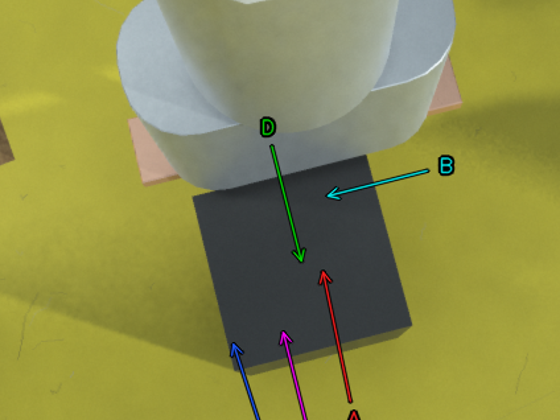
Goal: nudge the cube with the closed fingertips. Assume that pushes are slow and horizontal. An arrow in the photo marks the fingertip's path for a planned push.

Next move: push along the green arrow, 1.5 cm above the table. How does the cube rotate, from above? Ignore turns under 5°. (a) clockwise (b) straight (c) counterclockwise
b
